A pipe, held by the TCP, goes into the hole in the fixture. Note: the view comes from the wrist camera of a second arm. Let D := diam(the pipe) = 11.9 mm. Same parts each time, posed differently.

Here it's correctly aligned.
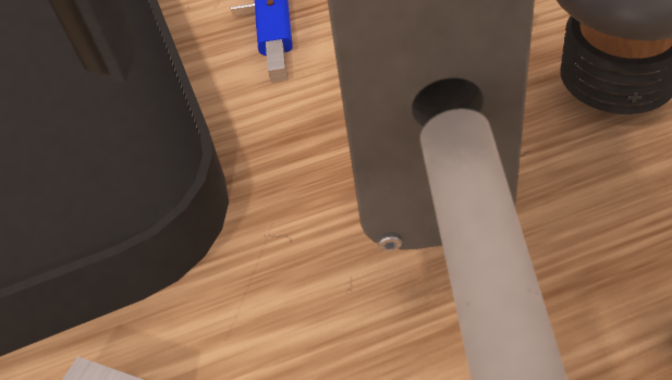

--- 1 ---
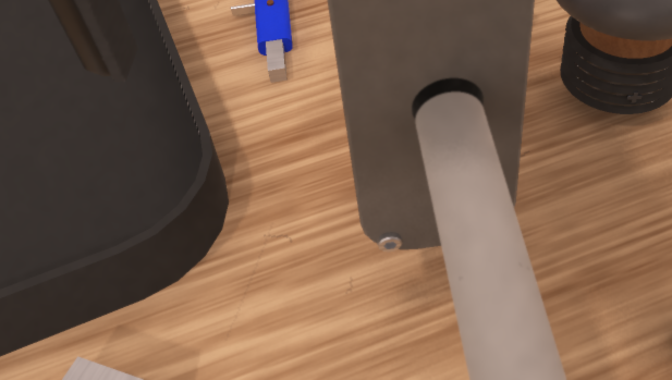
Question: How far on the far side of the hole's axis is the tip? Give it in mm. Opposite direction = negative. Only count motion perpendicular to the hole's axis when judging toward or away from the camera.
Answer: -0.2

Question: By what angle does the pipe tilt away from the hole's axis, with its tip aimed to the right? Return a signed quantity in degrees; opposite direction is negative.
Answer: -0.1
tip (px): (449, 117)
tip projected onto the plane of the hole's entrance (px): (446, 104)
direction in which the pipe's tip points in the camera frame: [-0.13, -0.70, 0.70]

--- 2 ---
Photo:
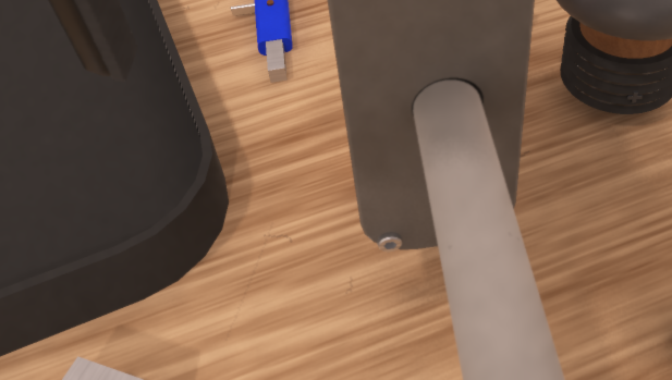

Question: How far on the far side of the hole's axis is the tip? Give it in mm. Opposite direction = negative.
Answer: -0.3

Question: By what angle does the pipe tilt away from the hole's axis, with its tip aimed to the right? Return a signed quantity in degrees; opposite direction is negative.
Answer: 0.5
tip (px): (446, 107)
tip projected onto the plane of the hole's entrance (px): (446, 104)
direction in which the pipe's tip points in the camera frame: [-0.09, -0.64, 0.76]
